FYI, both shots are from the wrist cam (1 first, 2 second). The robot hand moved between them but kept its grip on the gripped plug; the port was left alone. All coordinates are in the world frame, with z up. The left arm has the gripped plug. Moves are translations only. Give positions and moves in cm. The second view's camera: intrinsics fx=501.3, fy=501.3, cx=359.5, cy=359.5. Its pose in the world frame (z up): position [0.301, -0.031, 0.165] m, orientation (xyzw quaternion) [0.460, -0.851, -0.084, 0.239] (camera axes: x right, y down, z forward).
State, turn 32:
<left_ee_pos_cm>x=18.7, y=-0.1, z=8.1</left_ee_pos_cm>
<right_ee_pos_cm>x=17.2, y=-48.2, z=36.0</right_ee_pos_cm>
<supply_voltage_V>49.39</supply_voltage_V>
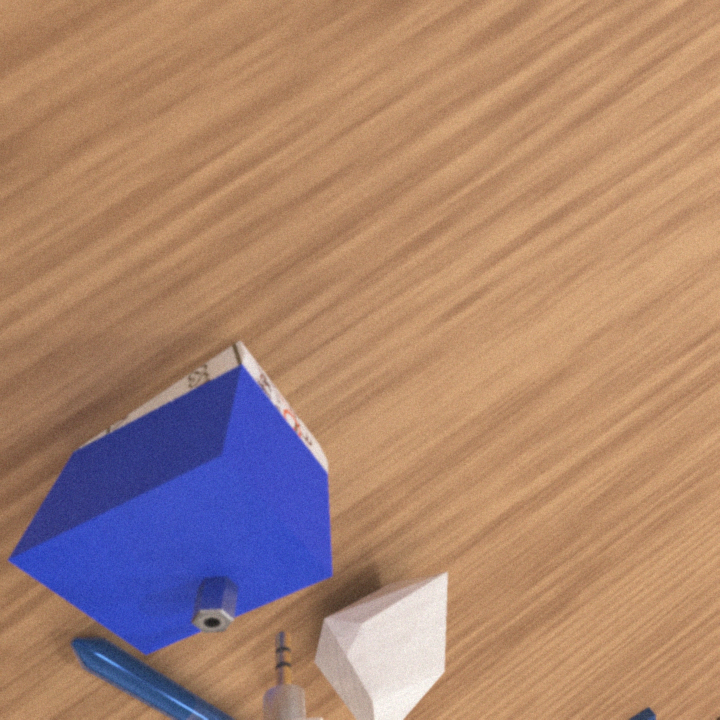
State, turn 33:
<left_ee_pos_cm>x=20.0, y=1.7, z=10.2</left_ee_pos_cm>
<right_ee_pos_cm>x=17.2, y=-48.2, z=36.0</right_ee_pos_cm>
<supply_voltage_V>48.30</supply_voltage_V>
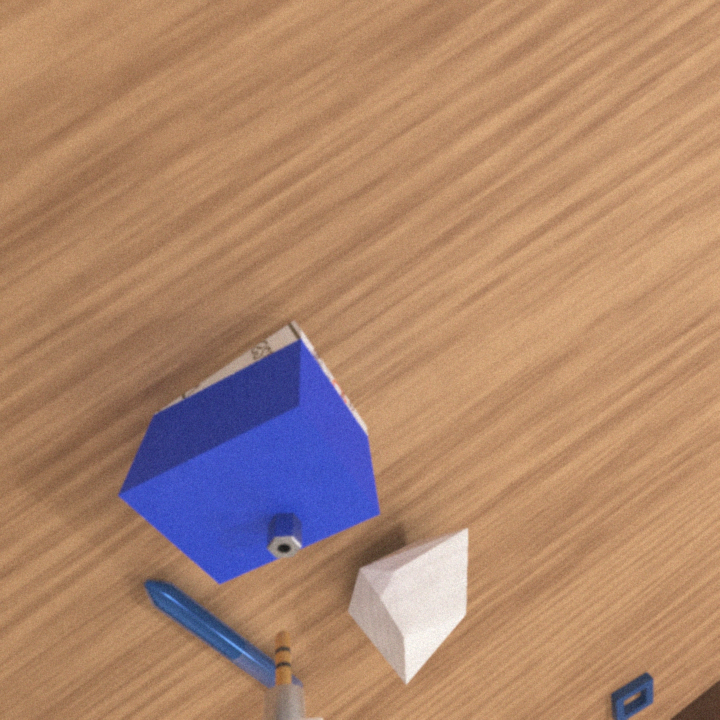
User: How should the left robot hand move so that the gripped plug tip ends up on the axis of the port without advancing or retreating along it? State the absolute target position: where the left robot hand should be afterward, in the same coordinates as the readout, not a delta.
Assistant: x=20.1, y=1.7, z=10.2
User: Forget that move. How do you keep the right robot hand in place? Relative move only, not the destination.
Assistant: x=0.0, y=0.0, z=0.0
